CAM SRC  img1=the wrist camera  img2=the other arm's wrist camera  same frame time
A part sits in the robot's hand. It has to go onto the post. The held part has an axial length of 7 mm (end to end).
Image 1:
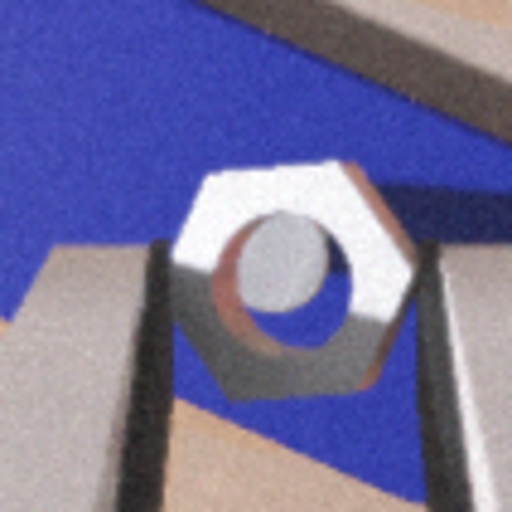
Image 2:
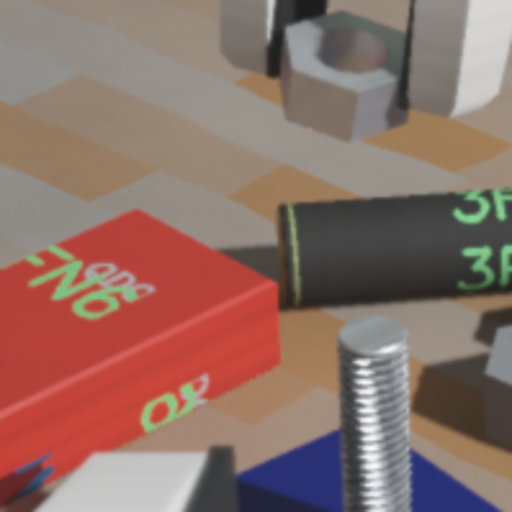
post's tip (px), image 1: (274, 258)
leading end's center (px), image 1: (305, 278)
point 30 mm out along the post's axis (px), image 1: (270, 308)
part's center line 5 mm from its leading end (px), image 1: (288, 282)
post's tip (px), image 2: (372, 333)
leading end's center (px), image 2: (342, 102)
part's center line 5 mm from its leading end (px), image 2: (348, 64)
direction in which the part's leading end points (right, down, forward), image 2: [-0.20, 0.76, 0.61]
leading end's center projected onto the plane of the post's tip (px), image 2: (348, 336)
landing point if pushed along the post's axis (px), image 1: (303, 234)
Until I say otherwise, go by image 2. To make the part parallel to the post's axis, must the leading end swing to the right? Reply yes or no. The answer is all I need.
yes
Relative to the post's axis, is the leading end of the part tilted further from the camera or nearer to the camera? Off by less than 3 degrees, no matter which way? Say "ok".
further
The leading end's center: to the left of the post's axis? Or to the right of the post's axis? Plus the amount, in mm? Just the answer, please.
3 mm left
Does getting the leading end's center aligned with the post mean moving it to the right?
yes
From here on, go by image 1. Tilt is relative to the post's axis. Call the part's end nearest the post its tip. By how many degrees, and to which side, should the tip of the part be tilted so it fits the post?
11° to the left
